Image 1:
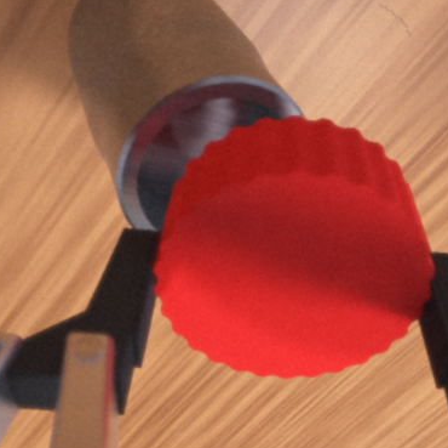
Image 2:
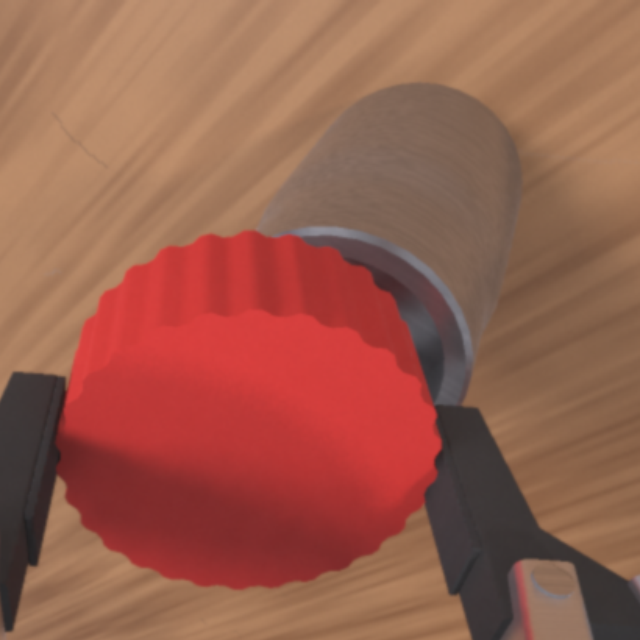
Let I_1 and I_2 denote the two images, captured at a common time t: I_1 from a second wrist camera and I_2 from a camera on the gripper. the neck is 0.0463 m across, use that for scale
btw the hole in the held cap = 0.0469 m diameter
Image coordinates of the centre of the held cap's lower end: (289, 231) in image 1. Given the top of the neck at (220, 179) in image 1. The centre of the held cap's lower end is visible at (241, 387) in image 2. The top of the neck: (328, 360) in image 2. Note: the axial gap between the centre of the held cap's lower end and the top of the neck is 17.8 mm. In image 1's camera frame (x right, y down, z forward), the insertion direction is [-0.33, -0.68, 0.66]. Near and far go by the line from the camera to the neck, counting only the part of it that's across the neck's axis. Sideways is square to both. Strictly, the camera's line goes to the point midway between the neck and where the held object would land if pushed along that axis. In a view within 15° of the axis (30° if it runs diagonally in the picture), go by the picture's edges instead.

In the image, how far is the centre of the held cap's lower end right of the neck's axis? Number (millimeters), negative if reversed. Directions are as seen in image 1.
7.0

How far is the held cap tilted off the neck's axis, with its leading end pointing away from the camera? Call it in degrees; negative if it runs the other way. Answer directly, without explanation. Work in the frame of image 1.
11

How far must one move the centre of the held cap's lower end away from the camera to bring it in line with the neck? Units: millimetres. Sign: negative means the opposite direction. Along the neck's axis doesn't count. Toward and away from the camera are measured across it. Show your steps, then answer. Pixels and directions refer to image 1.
Image 1: leading end at (289, 231), neck at (220, 179)
Image 2: leading end at (241, 387), neck at (328, 360)
Let g be the gap along the axis, d the offset away from image 1's camera, and s the offset to the right in image 1
s ≈ 7.0 mm
In image 1 it looks 16.3 mm out along the axis: 0.6 g + 0.8 d - 0.04 s = 16.3
In image 2 it looks 9.2 mm out along the axis: 0.57 g - 0.63 d + 0.53 s = 9.2
Solving: g = 17.8 mm, d = 7.4 mm
Answer: -7.4

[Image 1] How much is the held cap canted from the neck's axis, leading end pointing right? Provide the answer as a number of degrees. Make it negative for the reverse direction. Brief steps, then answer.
Leading end at (289, 231)
10 mm back along its center line: (290, 261)
If it were straight, that would be at (308, 260)
The difference has a component of 15.5 px left
At about 5.03 px/mm, that's 15.5 / 5.03 = 3.1 mm
Its back end leans asin(3.1 / 10) = 18° that way, so its leading end points right
Answer: 18
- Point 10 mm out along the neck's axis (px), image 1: (234, 204)
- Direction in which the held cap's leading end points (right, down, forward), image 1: [0.03, -0.69, 0.72]
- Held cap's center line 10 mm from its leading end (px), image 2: (243, 429)
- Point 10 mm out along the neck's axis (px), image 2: (312, 392)
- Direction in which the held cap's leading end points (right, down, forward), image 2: [0.03, -0.69, 0.72]
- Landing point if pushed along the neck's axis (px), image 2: (276, 330)
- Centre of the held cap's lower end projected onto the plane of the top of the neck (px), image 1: (260, 185)

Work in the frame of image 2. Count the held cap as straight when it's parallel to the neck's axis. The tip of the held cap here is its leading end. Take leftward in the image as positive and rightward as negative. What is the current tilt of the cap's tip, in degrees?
20°

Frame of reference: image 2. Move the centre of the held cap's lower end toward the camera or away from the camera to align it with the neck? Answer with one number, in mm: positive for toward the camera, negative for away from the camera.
-0.5
